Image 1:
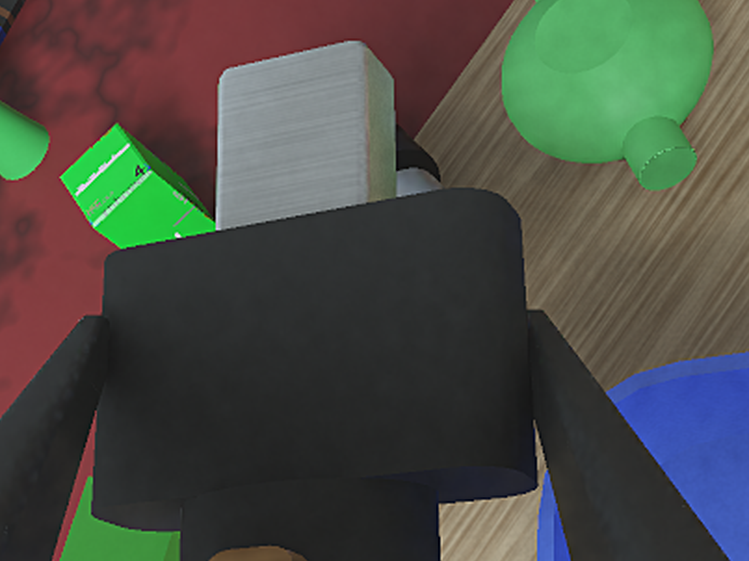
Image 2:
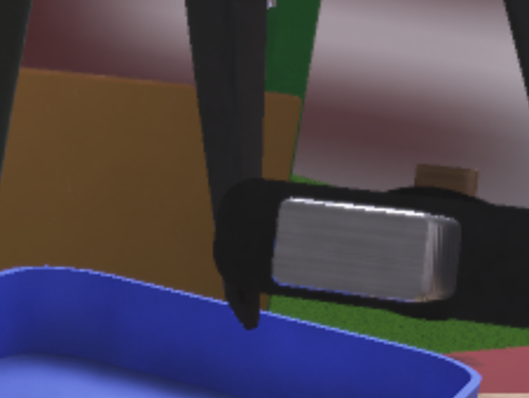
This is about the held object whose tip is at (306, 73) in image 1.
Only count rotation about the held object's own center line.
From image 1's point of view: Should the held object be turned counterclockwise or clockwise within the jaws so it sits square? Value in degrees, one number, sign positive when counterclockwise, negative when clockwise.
-23.5
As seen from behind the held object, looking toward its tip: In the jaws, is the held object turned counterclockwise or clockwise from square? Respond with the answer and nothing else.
Counterclockwise
